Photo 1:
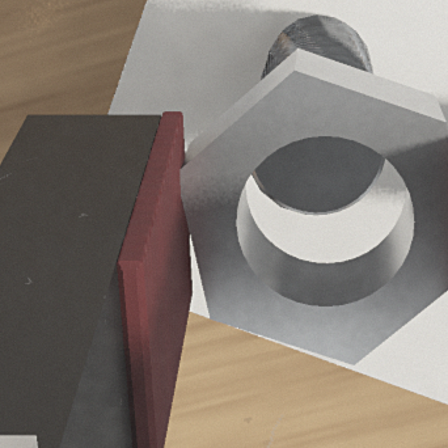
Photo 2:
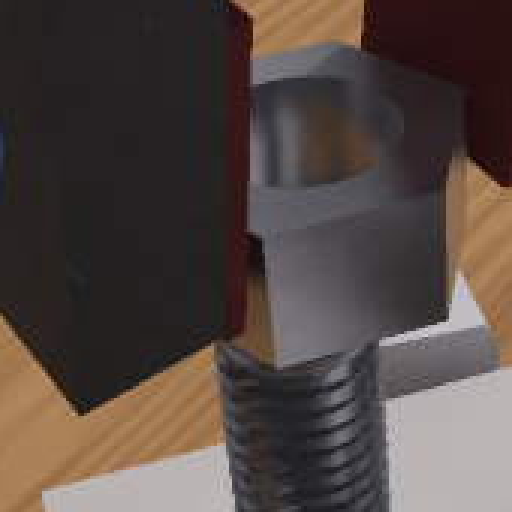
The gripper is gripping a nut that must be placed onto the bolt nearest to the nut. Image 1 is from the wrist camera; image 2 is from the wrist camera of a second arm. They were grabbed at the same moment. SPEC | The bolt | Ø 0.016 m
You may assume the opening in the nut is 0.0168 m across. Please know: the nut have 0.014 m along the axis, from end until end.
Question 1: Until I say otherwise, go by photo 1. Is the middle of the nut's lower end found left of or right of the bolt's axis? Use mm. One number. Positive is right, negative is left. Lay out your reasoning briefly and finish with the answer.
Leading end at (325, 186), bolt at (316, 148)
Gap along the axis ≈ 7.2 mm
Pushed straight on, it lands at (325, 170)
Its miss has a component of 9.5 px right
Scale that way ≈ 9.11 px/mm
Offset = 9.5 / 9.11 = 1.0 mm
Answer: +1.0

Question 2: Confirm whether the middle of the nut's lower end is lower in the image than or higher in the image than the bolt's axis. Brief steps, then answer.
Leading end at (325, 186), bolt at (316, 148)
Gap along the axis ≈ 7.2 mm
Pushed straight on, it lands at (325, 170)
Its miss has a component of 21.5 px down in the image
Scale that way ≈ 8.89 px/mm
Offset = 21.5 / 8.89 = 2.4 mm
Answer: Lower
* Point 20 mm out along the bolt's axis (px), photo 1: (315, 195)
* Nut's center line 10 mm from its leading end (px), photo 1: (325, 212)
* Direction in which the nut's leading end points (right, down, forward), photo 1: [0.00, -0.30, 0.95]
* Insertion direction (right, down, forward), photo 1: [0.00, -0.29, 0.96]
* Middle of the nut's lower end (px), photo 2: (313, 256)
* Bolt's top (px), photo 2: (293, 311)
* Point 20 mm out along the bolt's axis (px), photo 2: (276, 129)
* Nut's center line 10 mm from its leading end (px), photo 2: (305, 164)
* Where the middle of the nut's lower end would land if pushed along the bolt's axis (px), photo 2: (318, 319)

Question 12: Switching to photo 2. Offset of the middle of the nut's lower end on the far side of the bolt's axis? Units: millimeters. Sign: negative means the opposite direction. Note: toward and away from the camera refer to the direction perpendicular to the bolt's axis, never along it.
-1.4
